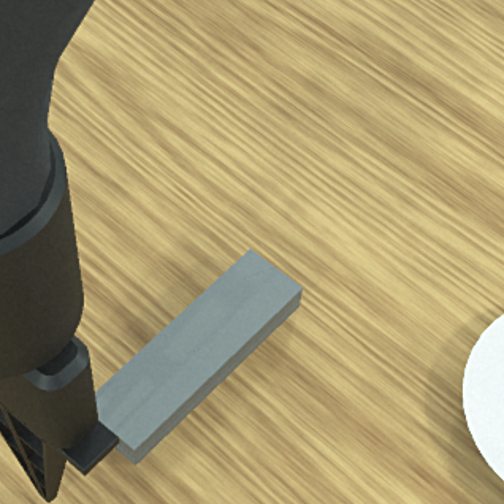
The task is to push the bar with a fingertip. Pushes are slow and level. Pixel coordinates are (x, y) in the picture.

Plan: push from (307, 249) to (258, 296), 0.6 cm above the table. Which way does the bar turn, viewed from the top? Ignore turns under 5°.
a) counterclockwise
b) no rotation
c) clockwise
b
